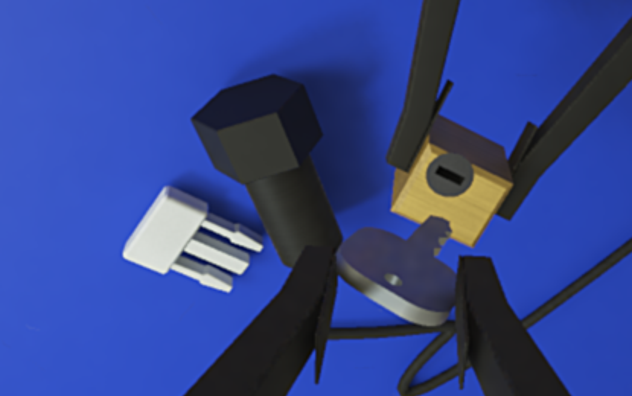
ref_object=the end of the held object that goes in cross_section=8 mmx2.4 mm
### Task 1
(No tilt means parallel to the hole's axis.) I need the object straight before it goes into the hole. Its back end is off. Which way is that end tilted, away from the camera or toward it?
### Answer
Toward the camera.
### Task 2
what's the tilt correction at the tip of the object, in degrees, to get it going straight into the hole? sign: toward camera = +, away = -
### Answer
+13°
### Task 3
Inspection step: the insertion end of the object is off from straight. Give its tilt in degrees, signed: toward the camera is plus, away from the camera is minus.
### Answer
-13°
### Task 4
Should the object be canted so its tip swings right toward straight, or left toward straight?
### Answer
Left
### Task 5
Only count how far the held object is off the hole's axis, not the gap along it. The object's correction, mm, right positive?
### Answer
2 mm
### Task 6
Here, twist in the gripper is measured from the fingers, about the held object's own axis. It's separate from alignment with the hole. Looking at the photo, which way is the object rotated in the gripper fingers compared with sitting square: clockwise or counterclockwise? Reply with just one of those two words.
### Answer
clockwise
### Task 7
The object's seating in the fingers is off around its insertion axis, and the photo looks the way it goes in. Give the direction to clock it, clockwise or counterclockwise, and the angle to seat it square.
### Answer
counterclockwise, 23°
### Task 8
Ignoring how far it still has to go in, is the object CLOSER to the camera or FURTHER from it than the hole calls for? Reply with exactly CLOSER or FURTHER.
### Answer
FURTHER
